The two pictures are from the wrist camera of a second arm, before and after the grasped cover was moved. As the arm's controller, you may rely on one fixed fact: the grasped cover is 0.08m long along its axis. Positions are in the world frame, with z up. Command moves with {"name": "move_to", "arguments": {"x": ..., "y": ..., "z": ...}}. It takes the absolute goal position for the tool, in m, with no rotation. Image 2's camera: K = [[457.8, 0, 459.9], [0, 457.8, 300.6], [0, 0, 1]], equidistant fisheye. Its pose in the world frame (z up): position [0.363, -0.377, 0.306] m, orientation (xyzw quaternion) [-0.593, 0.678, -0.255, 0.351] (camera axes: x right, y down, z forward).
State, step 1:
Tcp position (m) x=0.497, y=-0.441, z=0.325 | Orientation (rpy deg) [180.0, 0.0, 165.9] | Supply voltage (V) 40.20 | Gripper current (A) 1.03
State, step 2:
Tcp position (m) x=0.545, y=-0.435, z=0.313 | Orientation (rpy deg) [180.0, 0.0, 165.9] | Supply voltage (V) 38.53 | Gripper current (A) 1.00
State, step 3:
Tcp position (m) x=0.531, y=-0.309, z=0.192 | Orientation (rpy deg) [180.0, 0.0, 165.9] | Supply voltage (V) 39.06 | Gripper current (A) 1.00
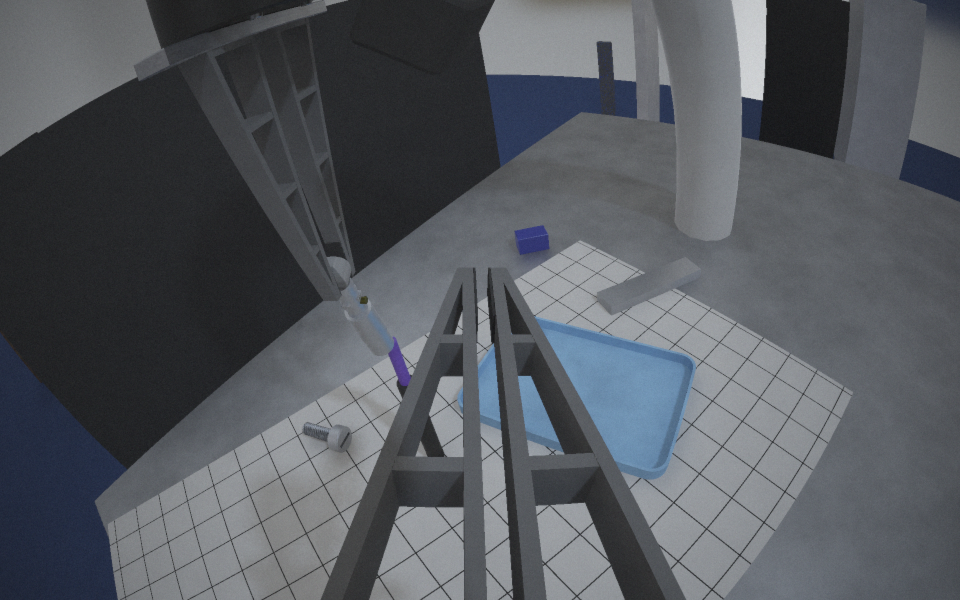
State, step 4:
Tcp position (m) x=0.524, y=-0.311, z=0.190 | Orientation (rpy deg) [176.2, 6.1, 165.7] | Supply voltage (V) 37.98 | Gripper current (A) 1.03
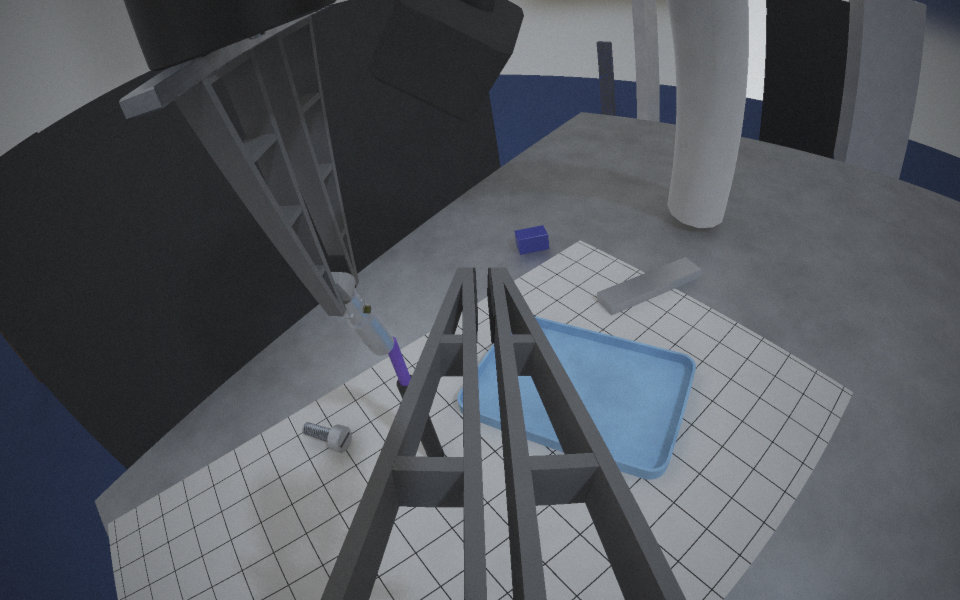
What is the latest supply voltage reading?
37.98 V
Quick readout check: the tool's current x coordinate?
0.524 m
